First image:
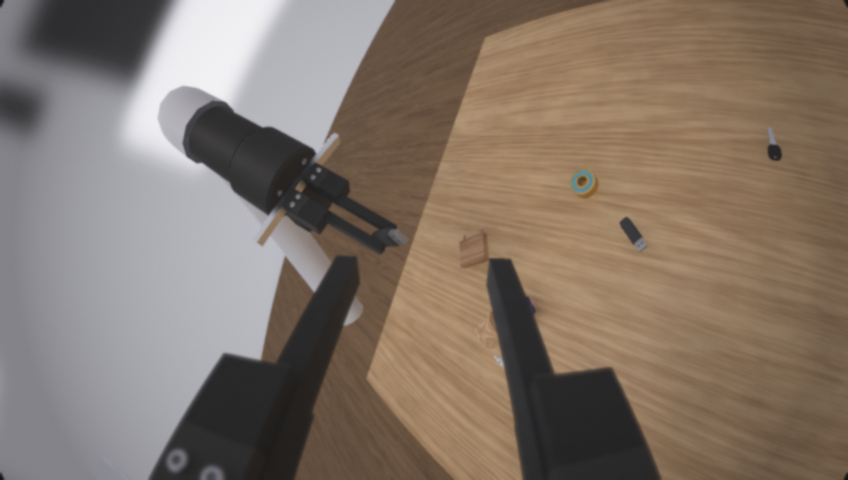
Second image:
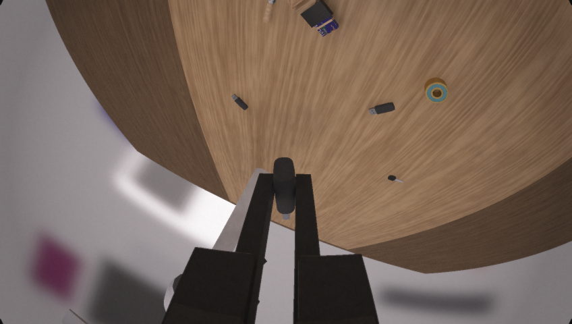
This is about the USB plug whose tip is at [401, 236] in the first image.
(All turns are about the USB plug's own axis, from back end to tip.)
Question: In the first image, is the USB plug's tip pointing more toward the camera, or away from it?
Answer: Toward

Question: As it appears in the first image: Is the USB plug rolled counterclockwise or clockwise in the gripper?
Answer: Clockwise
